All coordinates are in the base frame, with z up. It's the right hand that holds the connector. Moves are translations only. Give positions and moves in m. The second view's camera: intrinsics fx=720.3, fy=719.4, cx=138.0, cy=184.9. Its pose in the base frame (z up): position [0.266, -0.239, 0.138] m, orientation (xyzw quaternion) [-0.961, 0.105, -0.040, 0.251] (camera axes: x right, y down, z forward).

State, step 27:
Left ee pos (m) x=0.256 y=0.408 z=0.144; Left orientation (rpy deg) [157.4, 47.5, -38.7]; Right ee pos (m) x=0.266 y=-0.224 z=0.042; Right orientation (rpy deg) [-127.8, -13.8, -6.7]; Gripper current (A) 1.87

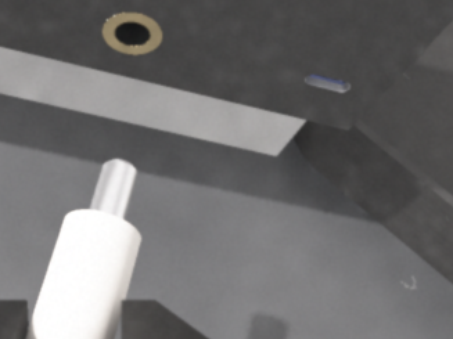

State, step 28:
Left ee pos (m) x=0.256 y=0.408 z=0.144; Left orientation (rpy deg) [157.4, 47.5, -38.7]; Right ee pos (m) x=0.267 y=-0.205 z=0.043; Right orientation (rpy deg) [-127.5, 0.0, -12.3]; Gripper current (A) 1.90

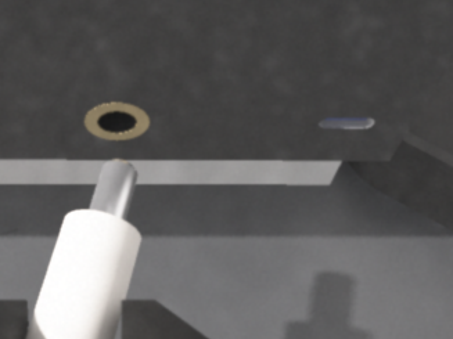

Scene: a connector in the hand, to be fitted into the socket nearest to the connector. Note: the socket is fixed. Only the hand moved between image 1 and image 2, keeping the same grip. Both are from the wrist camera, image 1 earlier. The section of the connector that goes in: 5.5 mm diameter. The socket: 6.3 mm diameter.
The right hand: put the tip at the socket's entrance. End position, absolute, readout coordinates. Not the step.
x=0.268 y=-0.197 z=0.043
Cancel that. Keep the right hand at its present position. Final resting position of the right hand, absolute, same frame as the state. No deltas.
x=0.267 y=-0.205 z=0.043
